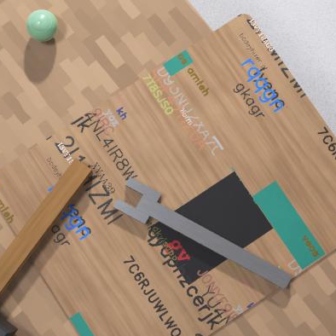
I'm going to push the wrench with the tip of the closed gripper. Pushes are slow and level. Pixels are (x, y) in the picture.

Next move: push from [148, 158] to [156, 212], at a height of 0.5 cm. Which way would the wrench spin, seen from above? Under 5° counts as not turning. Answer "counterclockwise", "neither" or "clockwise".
counterclockwise
